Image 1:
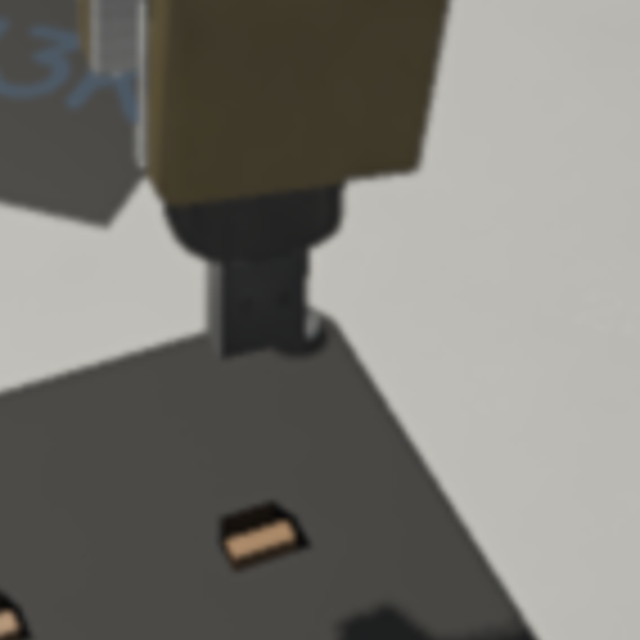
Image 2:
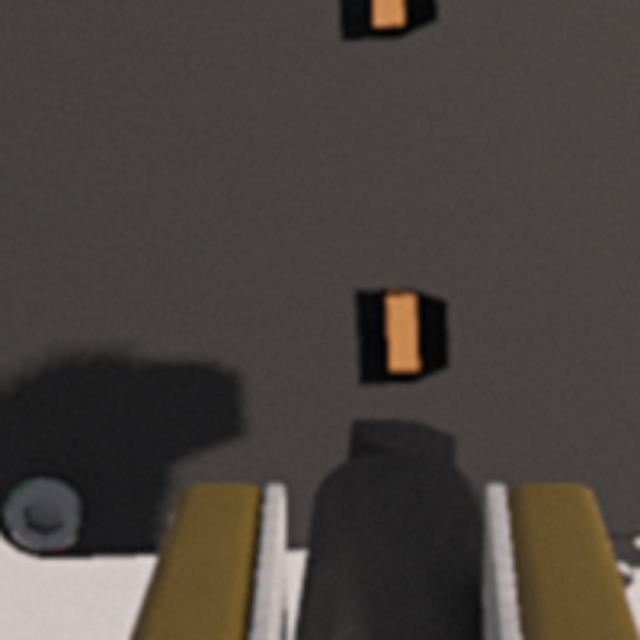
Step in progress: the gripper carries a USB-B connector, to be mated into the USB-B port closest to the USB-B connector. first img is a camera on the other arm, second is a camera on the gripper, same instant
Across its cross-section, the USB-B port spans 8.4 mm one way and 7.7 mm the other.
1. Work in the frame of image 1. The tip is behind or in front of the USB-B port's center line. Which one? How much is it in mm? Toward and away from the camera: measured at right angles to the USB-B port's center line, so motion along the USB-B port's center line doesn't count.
behind, 0.2 mm
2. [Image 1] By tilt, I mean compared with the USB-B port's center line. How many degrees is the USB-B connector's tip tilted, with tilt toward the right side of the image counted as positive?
-4.7°
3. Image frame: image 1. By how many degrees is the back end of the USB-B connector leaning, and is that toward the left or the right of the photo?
4.7°, toward the right.
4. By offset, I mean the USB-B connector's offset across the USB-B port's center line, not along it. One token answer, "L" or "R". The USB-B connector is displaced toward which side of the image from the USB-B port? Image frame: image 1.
R
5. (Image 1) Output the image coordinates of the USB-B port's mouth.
(259, 534)
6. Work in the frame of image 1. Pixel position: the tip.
(250, 326)
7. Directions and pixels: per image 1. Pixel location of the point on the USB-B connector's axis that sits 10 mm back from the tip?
(252, 237)
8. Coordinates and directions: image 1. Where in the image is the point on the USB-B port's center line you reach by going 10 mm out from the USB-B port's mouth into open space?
(253, 463)
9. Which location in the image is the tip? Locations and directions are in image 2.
(404, 469)
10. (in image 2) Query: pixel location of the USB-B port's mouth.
(402, 336)
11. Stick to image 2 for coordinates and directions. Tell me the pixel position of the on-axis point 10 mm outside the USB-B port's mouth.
(402, 377)
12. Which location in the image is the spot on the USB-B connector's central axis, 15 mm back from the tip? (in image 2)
(396, 574)
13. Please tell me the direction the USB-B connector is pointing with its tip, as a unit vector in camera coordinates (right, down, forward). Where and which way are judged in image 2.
[0.04, -0.44, 0.90]
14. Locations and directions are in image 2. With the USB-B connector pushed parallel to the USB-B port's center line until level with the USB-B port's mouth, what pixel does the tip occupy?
(402, 345)
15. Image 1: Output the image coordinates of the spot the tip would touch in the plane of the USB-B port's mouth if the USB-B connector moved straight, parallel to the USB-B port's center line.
(267, 531)
